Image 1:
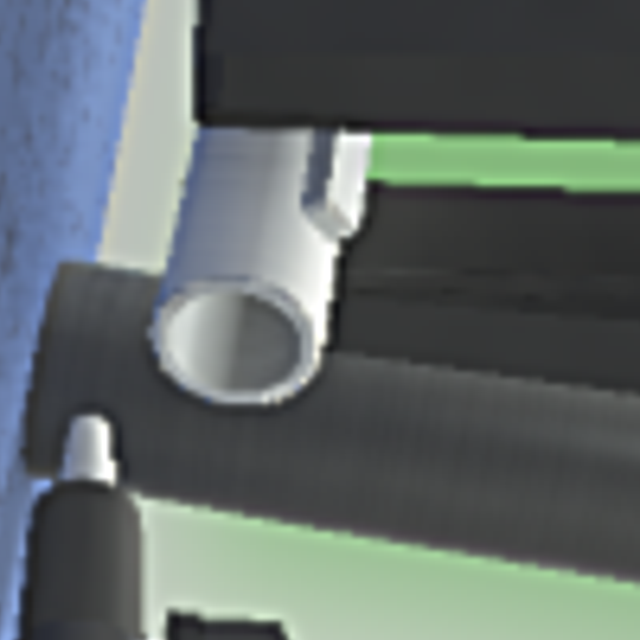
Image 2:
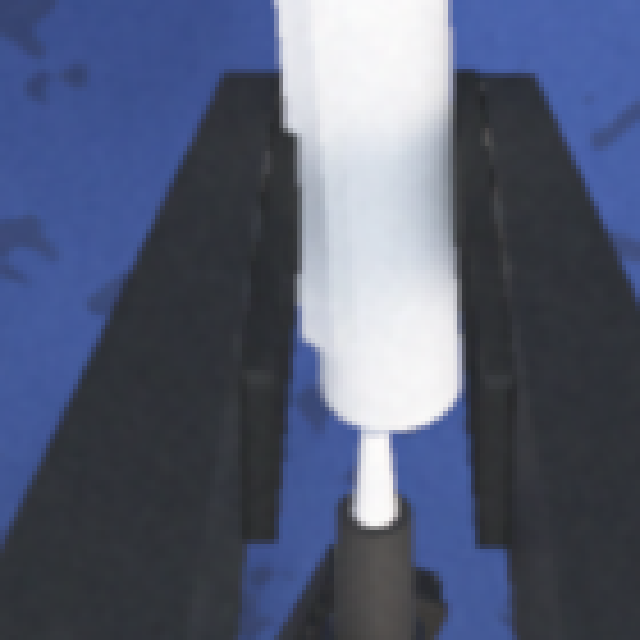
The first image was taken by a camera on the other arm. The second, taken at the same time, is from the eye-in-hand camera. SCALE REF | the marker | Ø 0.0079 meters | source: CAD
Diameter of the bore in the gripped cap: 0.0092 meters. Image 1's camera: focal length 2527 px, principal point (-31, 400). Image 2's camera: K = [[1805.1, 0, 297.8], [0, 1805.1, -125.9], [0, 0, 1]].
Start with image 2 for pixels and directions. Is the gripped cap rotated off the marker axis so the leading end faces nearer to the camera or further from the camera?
Further

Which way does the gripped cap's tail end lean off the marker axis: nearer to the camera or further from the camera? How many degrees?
8 deg nearer
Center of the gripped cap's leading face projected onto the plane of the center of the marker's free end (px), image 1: (238, 451)
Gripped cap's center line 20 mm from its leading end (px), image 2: (380, 186)
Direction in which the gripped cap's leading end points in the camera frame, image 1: [-0.20, 0.66, -0.72]
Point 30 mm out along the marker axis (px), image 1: (99, 169)

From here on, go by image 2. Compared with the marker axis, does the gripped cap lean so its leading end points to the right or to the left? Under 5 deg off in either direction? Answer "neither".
neither
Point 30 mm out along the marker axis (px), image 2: (376, 130)

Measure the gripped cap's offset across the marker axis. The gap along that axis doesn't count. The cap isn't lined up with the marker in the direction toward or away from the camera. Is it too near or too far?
Too near

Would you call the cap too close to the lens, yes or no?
Yes
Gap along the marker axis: 11 mm
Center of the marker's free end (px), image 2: (374, 430)
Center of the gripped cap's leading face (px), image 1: (234, 343)
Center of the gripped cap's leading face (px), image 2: (390, 384)
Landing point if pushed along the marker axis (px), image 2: (389, 498)
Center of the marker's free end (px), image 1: (88, 429)
